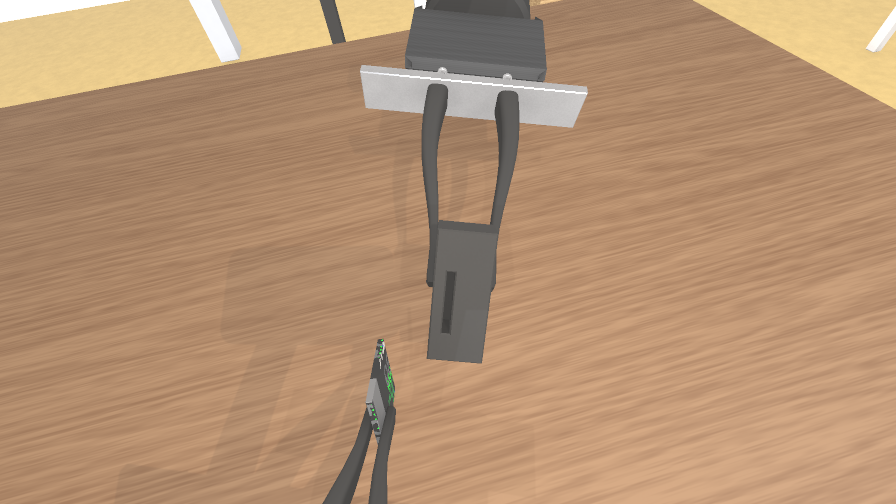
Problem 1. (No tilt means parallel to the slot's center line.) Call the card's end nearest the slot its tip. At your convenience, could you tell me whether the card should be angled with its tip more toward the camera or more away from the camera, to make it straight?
Away

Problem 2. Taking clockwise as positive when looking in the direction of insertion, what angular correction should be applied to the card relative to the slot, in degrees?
13°

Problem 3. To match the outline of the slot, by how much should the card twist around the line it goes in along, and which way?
Clockwise, 13°.

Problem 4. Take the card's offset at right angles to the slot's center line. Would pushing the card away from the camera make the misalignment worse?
Yes

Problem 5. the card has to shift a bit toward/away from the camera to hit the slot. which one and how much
toward, 27.9 mm

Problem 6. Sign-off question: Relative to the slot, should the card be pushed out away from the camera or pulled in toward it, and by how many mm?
In toward the camera, 27.9 mm

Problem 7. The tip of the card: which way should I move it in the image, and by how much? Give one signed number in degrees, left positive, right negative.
-5°

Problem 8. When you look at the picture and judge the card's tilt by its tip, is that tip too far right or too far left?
The tip is too far left.

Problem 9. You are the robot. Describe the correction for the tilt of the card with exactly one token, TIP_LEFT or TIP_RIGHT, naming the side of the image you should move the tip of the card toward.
TIP_RIGHT

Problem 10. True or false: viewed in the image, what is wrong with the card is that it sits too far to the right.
False

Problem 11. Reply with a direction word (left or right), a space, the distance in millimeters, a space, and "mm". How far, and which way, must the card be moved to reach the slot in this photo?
right 18.9 mm

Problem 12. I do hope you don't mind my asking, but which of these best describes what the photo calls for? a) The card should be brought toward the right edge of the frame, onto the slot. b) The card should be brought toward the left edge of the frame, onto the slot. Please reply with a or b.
a

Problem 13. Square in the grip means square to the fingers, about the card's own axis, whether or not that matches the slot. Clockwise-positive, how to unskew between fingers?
+13°
